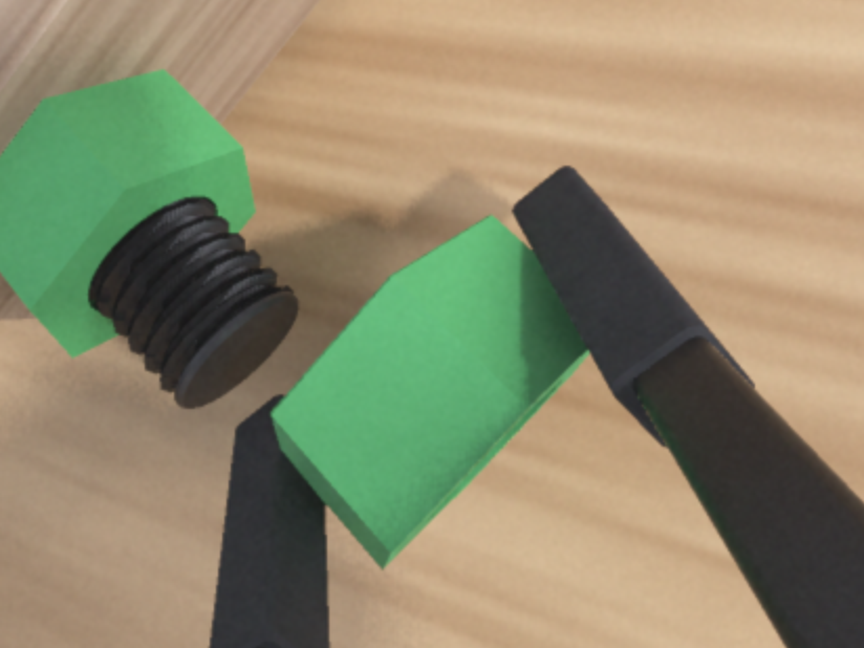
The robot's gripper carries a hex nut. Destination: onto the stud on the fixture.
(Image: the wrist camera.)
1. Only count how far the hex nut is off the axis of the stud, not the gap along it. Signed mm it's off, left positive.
-13.4 mm
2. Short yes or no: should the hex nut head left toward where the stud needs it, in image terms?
Yes
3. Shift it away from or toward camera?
Away
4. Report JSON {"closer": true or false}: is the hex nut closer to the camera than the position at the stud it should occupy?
{"closer": true}
